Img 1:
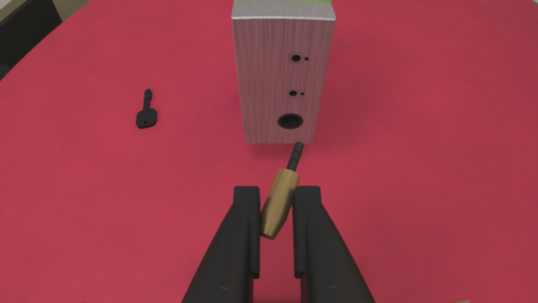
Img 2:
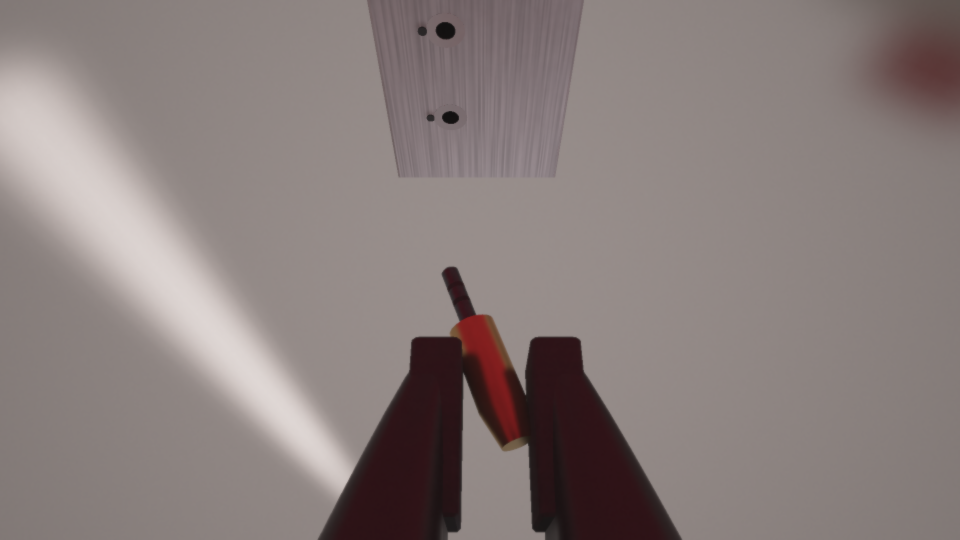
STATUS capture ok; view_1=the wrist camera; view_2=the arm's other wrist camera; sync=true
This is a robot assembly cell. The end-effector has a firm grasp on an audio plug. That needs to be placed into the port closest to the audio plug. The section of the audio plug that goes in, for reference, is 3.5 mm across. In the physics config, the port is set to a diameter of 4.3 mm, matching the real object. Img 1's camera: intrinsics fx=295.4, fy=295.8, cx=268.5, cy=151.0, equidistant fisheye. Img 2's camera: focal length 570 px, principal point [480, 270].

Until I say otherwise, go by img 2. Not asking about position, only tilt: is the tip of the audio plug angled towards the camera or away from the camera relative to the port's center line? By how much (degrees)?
3° away

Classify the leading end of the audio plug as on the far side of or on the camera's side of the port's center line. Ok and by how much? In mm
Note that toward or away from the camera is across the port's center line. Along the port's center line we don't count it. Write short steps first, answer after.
Img 2: tip at [448, 270], port at [450, 117]
Img 1: tip at [300, 143], port at [296, 58]
Let g be the gap along the axis, d the offset away from img 2's camera, and s the offset to the right in img 2
s ≈ 0.9 mm
In img 2 it looks 29.8 mm out along the axis: 0.68 g + 0.74 d = 29.8
In img 1 it looks 31.6 mm out along the axis: 0.64 g - 0.75 d - 0.16 s = 31.6
Solving: g = 46.6 mm, d = -2.6 mm
=> 2.6 mm to the camera's side

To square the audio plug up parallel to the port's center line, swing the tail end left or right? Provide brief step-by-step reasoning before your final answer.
Tip at [448, 270]
30 mm back along its center line: [502, 404]
If it were straight, that would be at [443, 415]
The difference has a component of 57.6 px right
At about 5.74 px/mm, that's 57.6 / 5.74 = 10.0 mm
Its tail end leans asin(10.0 / 30) = 19° that way, so its tip points left
=> Left
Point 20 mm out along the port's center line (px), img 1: [299, 88]
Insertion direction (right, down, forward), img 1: [0.00, -0.85, 0.53]
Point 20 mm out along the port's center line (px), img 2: [448, 178]
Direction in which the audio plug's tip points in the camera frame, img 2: [-0.34, -0.78, 0.53]
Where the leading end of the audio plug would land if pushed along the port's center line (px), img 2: [454, 110]
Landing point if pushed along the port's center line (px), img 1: [293, 61]
